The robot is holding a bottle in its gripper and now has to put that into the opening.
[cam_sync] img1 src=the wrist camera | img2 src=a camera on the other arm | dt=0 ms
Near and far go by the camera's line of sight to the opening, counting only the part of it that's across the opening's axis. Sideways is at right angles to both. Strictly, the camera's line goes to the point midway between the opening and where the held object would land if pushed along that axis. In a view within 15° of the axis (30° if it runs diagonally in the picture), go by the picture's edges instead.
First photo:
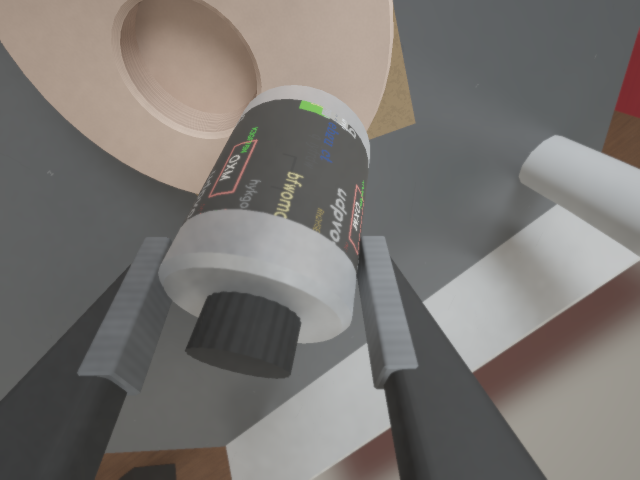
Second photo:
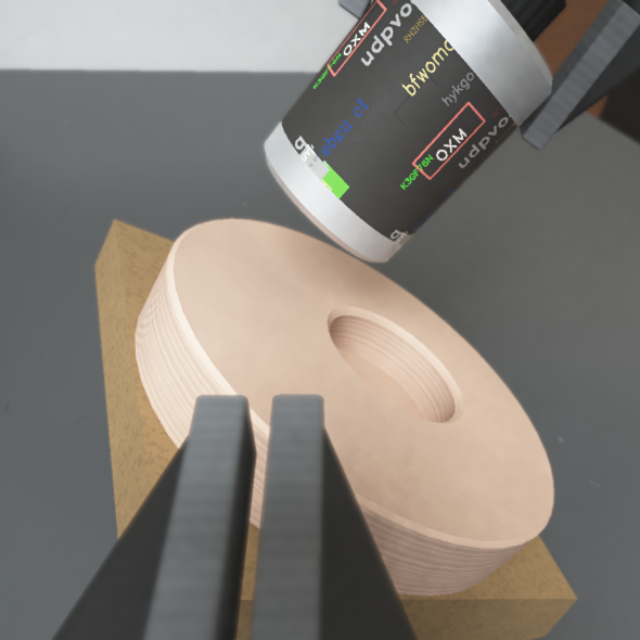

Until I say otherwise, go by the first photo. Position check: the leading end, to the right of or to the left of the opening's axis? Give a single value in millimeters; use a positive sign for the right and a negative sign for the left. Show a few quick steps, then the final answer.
Leading end at (304, 148), opening at (191, 78)
Gap along the axis ≈ 24.8 mm
Pushed straight in, it lands at (306, 109)
Its miss has a component of 120.4 px to the right
Scale that way ≈ 2.73 px/mm
Offset = 120.4 / 2.73 = 44.1 mm
=> 44.1
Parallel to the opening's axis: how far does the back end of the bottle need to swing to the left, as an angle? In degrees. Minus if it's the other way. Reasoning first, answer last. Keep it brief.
Leading end at (304, 148)
50 mm back along its center line: (268, 267)
If it were straight, that would be at (298, 268)
The difference has a component of 26.4 px to the left
At about 3.69 px/mm, that's 26.4 / 3.69 = 7.2 mm
Its back end leans asin(7.2 / 50) = 8° that way, so its leading end points to the right
=> -8
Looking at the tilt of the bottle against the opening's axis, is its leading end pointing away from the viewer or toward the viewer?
toward
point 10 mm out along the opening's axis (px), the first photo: (184, 92)
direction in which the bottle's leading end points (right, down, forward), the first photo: [0.17, -0.82, 0.55]
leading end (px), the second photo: (325, 206)
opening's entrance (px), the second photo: (398, 361)
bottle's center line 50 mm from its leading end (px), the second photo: (454, 58)
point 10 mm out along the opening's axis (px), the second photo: (417, 338)
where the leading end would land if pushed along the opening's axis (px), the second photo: (283, 274)
